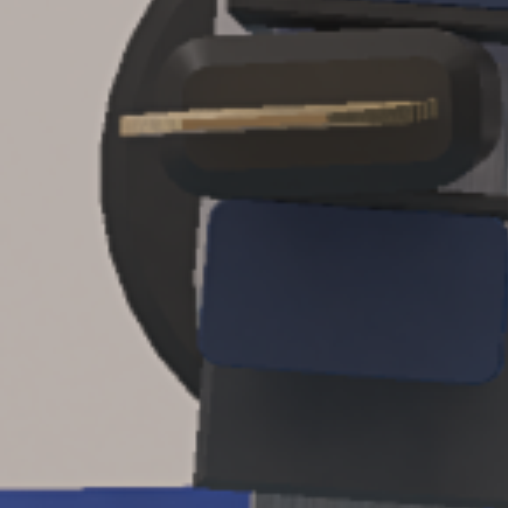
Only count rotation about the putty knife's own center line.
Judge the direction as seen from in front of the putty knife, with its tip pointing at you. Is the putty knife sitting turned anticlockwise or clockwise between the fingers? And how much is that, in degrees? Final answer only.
7 deg anticlockwise
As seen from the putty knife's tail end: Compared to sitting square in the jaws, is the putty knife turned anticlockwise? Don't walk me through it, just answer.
no
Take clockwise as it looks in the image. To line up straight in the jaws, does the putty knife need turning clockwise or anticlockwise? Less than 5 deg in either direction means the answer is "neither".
clockwise
